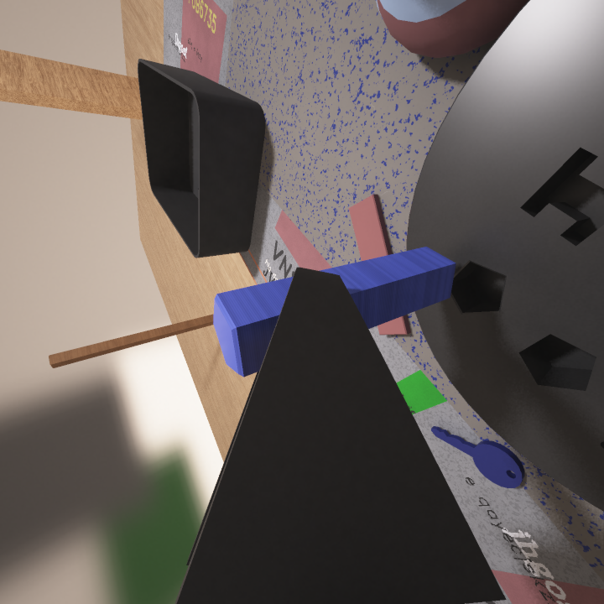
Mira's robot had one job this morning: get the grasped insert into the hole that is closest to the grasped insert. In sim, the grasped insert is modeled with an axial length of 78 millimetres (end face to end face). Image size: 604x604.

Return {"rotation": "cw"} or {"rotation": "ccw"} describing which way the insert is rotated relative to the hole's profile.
{"rotation": "cw"}
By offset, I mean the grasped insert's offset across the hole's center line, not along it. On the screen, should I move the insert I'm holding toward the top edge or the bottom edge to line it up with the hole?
bottom
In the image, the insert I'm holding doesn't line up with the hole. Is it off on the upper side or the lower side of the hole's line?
upper
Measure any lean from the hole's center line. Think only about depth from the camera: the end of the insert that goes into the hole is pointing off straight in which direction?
Toward the camera
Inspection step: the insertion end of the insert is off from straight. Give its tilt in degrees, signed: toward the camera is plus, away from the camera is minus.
6°
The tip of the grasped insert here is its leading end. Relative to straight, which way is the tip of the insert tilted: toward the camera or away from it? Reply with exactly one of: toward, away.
toward
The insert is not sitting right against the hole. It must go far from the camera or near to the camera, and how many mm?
Near to the camera, by 4 mm.
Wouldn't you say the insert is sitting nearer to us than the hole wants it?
No
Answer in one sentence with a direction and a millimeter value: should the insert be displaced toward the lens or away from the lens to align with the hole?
It should be displaced 4 mm toward the lens.
